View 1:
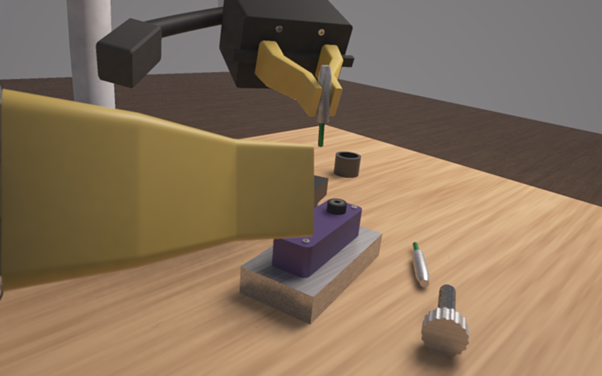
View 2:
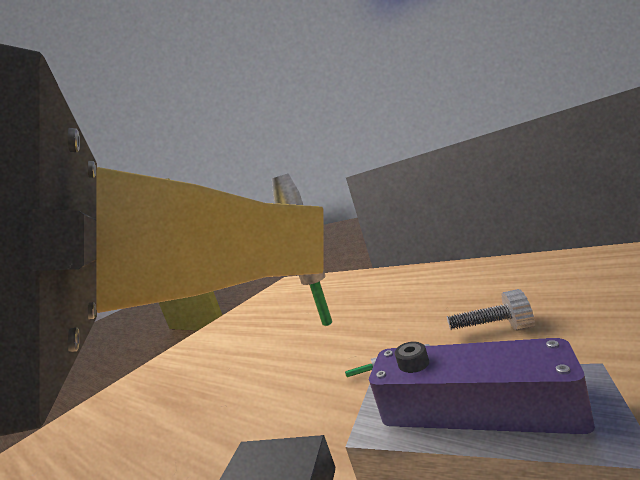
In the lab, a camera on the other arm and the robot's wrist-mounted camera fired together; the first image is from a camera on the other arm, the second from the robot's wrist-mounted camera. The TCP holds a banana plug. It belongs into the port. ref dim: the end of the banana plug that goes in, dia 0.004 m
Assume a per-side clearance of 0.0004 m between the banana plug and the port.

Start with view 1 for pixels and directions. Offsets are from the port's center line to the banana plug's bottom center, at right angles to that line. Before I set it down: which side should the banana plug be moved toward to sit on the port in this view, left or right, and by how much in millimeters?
Right, 16 millimeters
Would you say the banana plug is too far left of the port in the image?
Yes
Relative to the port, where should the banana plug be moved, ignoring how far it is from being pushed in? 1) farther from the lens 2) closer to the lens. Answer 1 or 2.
2
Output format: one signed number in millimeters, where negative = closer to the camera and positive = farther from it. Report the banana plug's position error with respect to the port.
29
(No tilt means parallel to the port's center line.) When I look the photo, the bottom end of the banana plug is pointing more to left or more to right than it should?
right
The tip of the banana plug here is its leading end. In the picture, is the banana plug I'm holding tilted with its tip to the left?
No
